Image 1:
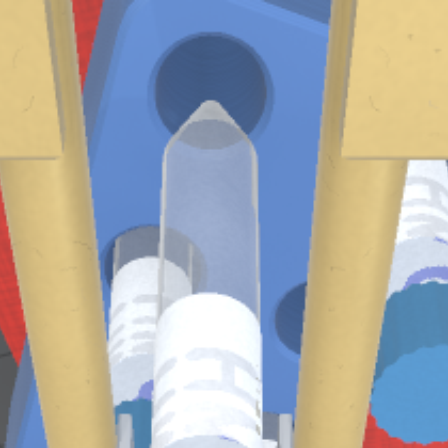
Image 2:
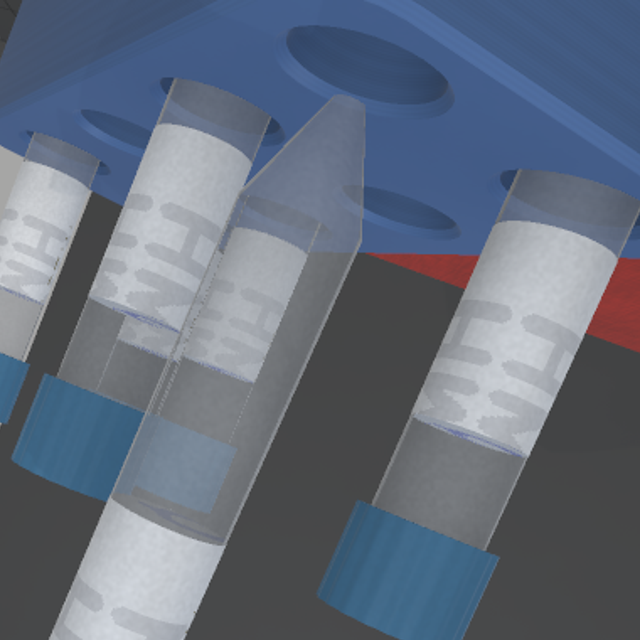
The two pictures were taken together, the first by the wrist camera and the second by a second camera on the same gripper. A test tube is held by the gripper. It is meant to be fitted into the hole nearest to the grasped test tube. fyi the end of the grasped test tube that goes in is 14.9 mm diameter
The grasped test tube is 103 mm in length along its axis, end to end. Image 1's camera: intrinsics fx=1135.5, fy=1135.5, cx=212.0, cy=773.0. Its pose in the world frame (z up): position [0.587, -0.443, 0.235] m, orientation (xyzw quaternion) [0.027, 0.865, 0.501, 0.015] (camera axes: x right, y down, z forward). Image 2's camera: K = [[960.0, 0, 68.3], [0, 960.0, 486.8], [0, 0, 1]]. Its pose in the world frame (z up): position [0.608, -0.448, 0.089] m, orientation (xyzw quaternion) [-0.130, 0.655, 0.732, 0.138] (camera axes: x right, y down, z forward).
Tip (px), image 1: (210, 111)
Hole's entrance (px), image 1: (210, 99)
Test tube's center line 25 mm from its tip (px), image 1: (209, 214)
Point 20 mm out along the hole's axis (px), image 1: (210, 173)
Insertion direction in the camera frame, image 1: [0.00, -0.87, 0.50]
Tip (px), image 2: (349, 102)
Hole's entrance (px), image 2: (360, 75)
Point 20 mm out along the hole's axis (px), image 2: (288, 247)
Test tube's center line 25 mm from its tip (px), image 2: (257, 314)
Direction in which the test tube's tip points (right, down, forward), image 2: [0.38, -0.91, -0.16]
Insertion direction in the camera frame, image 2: [0.37, -0.92, -0.11]
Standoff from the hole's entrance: 2.9 mm
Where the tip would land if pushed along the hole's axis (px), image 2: (360, 76)
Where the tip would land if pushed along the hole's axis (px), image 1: (210, 101)
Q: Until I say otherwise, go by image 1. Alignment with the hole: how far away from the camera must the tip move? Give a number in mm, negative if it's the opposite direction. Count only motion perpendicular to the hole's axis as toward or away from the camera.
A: -0.3
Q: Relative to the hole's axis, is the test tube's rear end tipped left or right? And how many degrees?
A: 0.4° left
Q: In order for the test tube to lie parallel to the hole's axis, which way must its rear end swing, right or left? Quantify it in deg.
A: 0.4° right
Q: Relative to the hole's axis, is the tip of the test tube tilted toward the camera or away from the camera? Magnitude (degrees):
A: 3.1° toward
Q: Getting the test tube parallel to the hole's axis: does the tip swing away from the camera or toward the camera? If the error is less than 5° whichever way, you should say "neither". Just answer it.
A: neither
